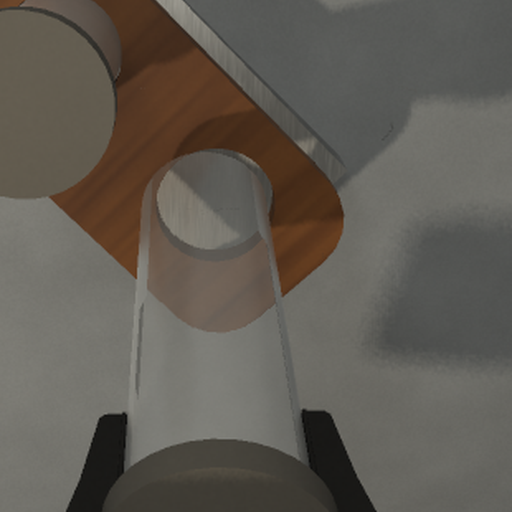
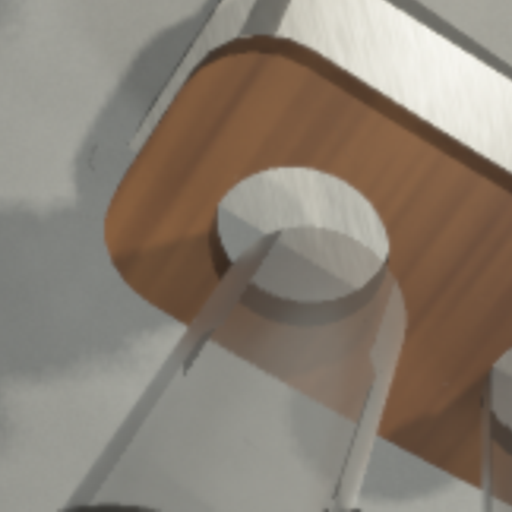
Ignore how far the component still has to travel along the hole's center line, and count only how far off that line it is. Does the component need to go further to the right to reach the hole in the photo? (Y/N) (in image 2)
N
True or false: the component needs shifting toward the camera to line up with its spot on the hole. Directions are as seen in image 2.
True
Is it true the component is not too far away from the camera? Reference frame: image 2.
No
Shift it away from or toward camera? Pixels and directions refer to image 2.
Toward
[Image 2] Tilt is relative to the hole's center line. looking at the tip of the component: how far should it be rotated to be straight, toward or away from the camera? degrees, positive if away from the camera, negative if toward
-9°
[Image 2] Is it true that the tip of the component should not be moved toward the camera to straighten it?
No
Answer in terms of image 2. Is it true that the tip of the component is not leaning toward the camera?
Yes
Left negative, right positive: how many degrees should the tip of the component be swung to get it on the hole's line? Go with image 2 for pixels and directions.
-5°
